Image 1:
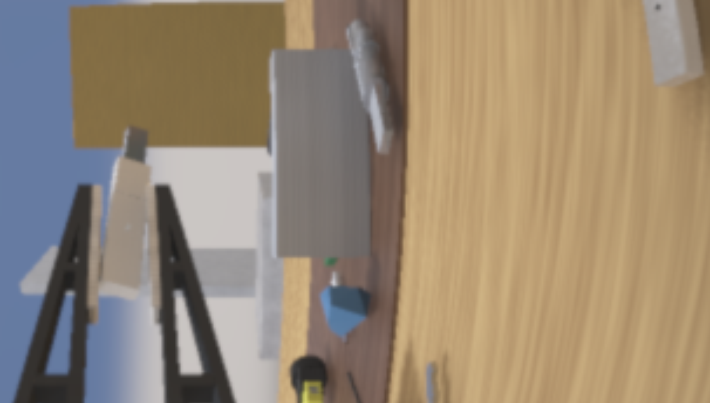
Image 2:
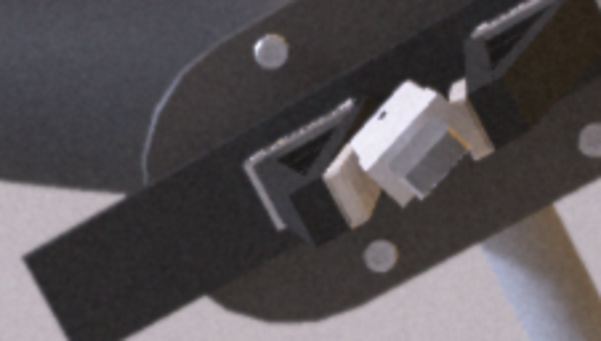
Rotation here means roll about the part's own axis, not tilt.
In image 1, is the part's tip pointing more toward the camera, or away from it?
Away

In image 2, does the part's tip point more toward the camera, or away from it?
Toward

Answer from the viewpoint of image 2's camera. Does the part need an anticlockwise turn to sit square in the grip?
No

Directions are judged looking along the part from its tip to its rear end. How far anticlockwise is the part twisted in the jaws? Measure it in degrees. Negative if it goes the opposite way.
18

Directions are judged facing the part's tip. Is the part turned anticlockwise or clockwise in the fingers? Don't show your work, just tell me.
Anticlockwise
